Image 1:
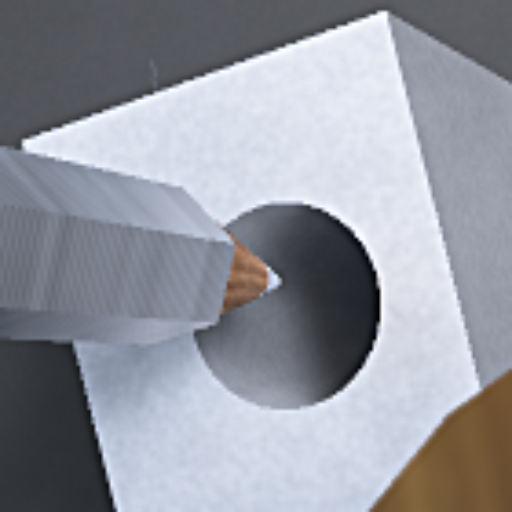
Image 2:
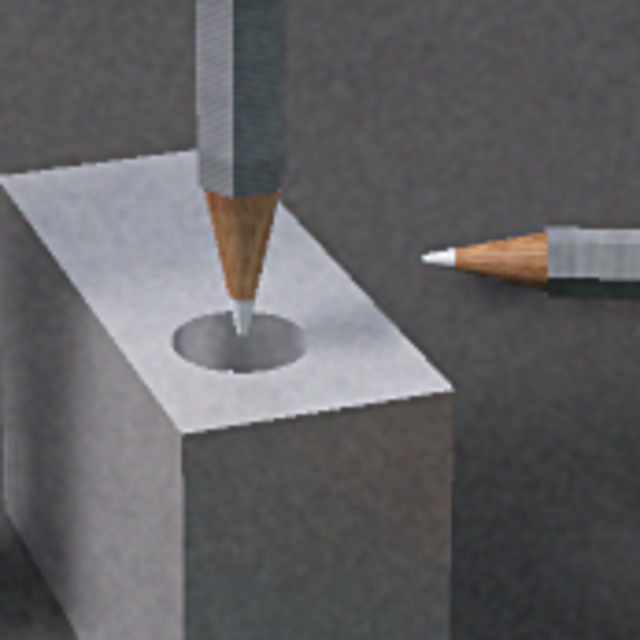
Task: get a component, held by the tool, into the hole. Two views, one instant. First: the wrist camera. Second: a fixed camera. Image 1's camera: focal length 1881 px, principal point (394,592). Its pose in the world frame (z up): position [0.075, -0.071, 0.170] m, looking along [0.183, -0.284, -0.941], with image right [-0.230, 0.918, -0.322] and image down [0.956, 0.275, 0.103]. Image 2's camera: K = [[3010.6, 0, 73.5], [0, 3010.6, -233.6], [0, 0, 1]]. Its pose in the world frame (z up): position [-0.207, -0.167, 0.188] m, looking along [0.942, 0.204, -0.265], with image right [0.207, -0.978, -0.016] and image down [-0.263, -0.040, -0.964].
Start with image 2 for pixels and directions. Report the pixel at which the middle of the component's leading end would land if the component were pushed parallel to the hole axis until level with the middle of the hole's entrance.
(242,348)
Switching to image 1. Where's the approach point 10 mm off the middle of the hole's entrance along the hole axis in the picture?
(226,300)
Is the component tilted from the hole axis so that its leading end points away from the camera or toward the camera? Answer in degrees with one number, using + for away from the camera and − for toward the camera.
0.1
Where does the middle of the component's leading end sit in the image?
(273,281)
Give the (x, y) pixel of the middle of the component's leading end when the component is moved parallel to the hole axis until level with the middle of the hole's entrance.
(282,282)
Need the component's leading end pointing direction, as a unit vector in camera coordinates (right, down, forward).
[0.32, -0.10, 0.94]
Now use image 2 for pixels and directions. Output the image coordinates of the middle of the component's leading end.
(242,333)
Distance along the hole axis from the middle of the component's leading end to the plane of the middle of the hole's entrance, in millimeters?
1.7 mm
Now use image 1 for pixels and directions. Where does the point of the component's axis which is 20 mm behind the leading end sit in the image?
(146,264)
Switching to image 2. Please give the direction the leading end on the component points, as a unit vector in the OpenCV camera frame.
[0.02, 0.96, 0.26]
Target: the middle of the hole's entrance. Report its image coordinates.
(240,341)
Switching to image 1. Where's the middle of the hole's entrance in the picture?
(283,306)
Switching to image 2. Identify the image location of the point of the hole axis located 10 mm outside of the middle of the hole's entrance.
(240,254)
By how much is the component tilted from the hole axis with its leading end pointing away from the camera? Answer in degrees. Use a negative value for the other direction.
-0.1
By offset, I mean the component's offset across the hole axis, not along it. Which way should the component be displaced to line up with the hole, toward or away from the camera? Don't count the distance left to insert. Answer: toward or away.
away
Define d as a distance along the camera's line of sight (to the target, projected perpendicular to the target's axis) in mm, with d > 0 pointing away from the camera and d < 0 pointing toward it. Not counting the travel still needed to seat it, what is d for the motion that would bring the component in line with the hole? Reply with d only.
1.7
